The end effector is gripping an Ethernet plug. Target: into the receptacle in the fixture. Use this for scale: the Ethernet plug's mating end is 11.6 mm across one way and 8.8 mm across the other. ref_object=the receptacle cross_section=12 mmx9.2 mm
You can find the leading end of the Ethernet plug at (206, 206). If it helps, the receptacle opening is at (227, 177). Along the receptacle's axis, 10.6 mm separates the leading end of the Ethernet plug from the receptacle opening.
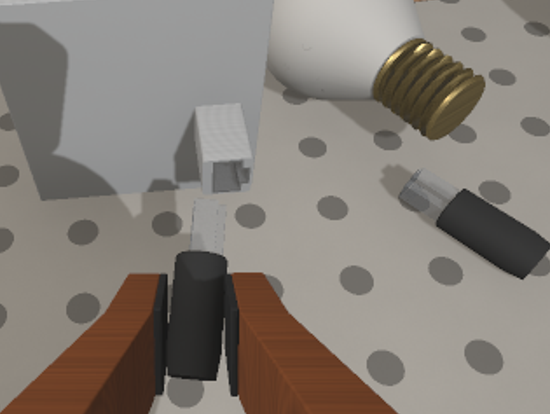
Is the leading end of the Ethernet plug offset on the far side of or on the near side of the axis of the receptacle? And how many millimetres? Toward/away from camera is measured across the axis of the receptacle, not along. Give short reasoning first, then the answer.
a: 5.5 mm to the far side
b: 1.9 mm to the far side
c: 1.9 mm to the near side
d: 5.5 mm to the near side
Tip at (206, 206), receptacle at (227, 177)
Gap along the axis ≈ 10.6 mm
Pushed straight in, it lands at (202, 176)
Its miss has a component of 4.3 px to the near side
Scale that way ≈ 2.22 px/mm
Offset = 4.3 / 2.22 = 1.9 mm
Final answer: c

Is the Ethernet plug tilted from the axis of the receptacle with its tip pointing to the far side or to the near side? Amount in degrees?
16 degrees to the near side

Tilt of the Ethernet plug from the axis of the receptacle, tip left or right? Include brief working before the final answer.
Tip at (206, 206)
30 mm back along its center line: (196, 314)
If it were straight, that would be at (220, 303)
The difference has a component of 25.9 px left
At about 3.98 px/mm, that's 25.9 / 3.98 = 6.5 mm
Its back end leans asin(6.5 / 30) = 13° that way, so its tip points right
Final answer: right

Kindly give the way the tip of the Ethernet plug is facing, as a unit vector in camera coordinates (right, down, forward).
[0.10, -0.94, 0.34]

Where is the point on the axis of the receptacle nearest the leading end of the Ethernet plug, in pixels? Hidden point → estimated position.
(232, 206)
